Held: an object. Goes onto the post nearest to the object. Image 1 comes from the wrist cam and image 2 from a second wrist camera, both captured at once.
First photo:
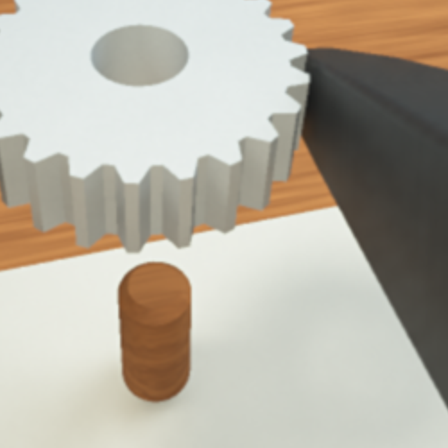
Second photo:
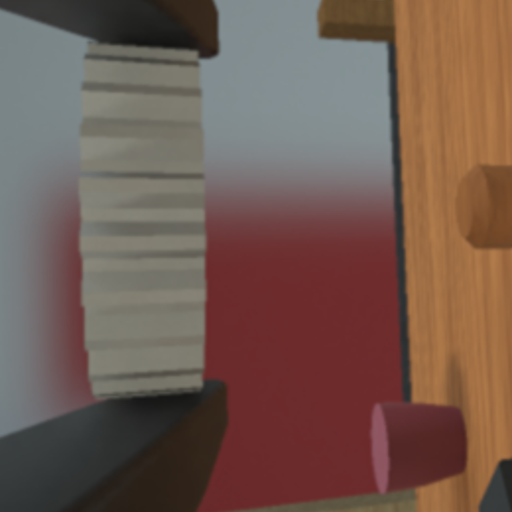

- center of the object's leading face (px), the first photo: (140, 120)
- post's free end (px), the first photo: (154, 284)
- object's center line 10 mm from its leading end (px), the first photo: (140, 70)
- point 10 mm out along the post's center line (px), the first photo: (153, 247)
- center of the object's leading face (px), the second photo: (197, 221)
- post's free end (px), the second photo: (464, 207)
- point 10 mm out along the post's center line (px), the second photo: (402, 207)
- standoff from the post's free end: 39.9 mm
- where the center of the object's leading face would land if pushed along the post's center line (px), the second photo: (465, 217)
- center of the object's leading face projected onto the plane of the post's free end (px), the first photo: (145, 288)
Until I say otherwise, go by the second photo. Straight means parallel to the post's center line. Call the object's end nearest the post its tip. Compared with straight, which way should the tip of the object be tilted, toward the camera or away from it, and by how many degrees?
Toward the camera, 3°
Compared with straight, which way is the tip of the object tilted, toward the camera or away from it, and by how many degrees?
Away from the camera, 3°
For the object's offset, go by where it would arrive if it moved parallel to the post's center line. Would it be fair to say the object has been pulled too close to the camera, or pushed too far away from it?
pulled
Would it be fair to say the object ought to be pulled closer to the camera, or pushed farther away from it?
pushed
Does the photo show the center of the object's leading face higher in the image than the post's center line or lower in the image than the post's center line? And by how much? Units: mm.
1.7 mm lower
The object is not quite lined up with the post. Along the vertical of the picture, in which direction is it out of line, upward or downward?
Downward
